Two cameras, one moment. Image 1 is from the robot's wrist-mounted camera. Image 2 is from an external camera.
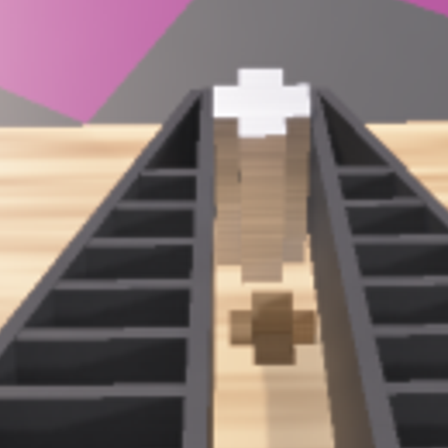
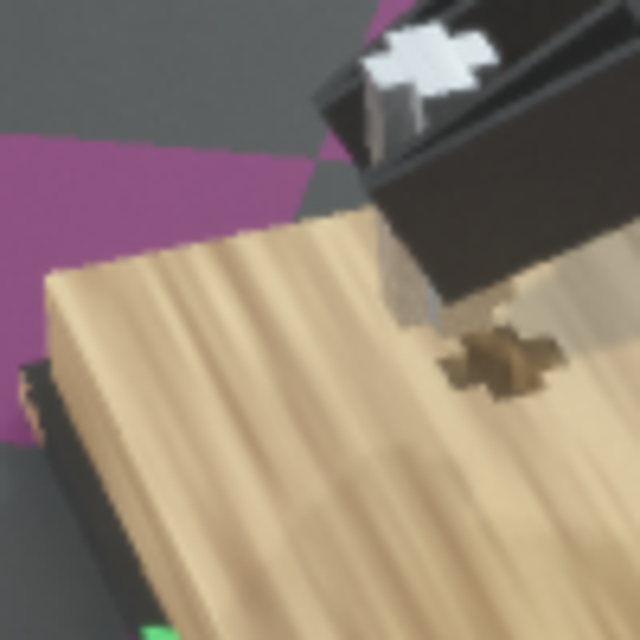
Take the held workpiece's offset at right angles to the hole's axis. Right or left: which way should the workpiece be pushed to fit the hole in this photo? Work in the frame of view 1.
It should be pushed to the right.
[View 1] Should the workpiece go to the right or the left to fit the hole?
It should go to the right.
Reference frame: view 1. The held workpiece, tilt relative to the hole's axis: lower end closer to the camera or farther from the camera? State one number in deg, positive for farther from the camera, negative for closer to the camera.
-2
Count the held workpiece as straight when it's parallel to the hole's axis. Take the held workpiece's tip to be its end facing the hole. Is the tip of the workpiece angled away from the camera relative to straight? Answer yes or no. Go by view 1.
no
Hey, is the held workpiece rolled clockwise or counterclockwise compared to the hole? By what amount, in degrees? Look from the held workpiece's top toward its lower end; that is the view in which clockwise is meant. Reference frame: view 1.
0°
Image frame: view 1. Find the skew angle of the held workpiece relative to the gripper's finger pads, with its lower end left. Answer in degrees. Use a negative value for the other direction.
0
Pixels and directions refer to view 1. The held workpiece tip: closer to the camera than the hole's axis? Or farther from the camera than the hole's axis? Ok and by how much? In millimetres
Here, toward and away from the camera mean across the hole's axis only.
6 mm farther
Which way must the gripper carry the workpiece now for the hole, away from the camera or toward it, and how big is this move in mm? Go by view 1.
Toward the camera, 6 mm.
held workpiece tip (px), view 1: [260, 249]
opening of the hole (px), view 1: [273, 327]
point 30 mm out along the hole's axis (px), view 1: [277, 180]
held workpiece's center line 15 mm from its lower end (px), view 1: [261, 170]
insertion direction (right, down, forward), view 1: [0.00, 0.71, 0.71]
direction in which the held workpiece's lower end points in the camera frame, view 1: [0.01, 0.74, 0.68]
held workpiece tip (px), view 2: [448, 301]
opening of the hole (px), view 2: [503, 362]
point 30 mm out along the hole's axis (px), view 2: [497, 93]
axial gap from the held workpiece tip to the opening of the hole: 9 mm
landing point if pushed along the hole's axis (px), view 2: [450, 384]
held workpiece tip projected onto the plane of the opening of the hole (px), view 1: [260, 291]
